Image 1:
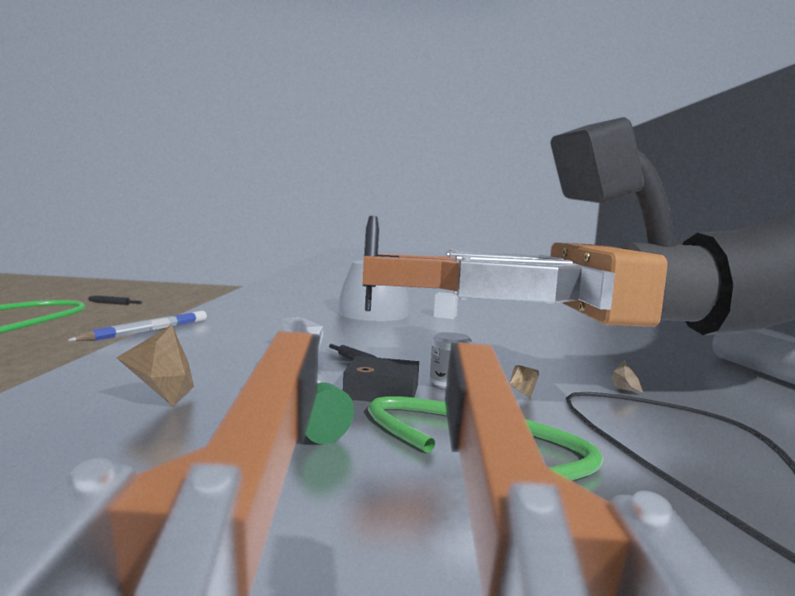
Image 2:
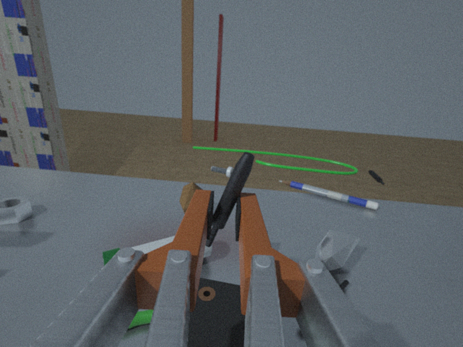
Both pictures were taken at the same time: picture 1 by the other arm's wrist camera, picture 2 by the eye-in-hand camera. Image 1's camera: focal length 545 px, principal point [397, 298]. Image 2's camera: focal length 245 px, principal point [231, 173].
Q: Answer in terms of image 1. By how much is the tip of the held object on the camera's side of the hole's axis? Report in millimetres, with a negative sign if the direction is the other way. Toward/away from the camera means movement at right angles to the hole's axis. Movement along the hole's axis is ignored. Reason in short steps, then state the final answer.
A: Image 1: tip at [367, 311], hole at [365, 369]
Image 2: tip at [207, 245], hole at [206, 293]
Let g be the gap along the axis, d the offset away from image 1's camera, and s the offset to the right in image 1
s ≈ -0.1 mm
In image 1 it looks 31.5 mm out along the axis: 0.96 g + 0.29 d = 31.5
In image 2 it looks -0.6 mm across the axis (right is positive): 1.0 d - 0.06 s = -0.6
Solving: g = 33.0 mm, d = -0.6 mm
Answer: +0.6

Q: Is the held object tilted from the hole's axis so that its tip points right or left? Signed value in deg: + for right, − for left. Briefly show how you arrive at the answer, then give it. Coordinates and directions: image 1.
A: Tip at [367, 311]
50 mm back along its center line: [372, 222]
If it were straight, that would be at [371, 218]
The difference has a component of 1.3 px right
At about 1.84 px/mm, that's 1.3 / 1.84 = 0.7 mm
Its top leans asin(0.7 / 50) = 1° that way, so its tip points left
Answer: -1

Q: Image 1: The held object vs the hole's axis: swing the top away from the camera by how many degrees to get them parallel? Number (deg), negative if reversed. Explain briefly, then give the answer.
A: If it were straight, the held object would be seen about 80° from end-on
It's seen about 98° from end-on
Its top leans 98 - 80 = 18° away from the camera, so its tip points towards the camera
Answer: -18
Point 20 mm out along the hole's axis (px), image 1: [366, 334]
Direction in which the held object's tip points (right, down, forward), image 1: [-0.05, 0.98, -0.17]
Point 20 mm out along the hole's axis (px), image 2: [208, 265]
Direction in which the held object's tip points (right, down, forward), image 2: [-0.38, 0.86, 0.35]
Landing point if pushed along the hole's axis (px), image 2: [205, 293]
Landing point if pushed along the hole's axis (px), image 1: [365, 369]

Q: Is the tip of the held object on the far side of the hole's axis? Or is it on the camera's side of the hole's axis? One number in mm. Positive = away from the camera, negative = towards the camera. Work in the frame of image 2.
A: +0.1

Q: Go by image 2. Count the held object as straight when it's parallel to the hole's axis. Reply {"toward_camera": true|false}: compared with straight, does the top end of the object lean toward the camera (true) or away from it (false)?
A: {"toward_camera": true}

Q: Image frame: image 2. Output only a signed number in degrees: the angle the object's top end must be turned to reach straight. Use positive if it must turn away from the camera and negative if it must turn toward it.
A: 2
